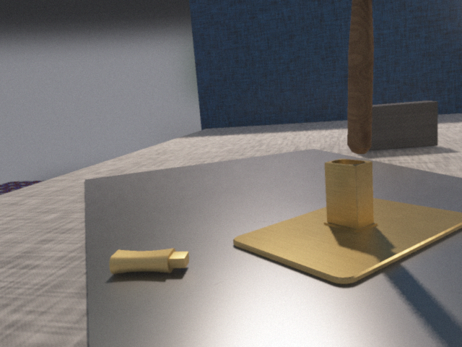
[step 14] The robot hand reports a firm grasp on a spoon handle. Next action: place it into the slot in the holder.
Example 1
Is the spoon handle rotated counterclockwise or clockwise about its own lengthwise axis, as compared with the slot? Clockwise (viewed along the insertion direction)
clockwise
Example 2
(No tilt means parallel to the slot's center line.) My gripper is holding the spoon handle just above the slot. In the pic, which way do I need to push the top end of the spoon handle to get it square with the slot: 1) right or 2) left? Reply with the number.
2
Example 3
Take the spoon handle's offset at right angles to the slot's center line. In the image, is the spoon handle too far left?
No
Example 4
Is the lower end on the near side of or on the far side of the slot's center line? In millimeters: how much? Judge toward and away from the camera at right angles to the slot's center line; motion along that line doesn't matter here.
Can't tell exactly from this view: somewhere between 8.0 mm to the near side and 6.0 mm to the far side. A closer look or another angle would help.
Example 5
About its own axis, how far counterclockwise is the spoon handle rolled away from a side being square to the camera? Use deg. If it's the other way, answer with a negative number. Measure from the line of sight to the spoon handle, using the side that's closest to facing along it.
+27
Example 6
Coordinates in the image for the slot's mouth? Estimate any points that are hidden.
(347, 161)
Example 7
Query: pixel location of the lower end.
(358, 152)
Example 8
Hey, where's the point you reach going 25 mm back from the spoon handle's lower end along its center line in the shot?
(359, 108)
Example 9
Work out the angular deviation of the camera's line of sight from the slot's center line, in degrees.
80 deg
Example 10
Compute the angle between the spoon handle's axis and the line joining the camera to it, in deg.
79 deg
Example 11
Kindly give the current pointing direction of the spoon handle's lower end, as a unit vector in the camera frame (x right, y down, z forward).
[0.05, 0.97, 0.23]
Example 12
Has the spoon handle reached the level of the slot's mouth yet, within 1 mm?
no
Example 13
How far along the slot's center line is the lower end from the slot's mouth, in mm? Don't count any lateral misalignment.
5.4 mm
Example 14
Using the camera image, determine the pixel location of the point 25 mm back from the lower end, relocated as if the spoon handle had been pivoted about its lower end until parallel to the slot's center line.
(357, 108)
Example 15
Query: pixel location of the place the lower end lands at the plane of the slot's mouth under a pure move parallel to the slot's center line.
(359, 161)
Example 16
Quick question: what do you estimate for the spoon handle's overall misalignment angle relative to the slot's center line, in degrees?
3 deg
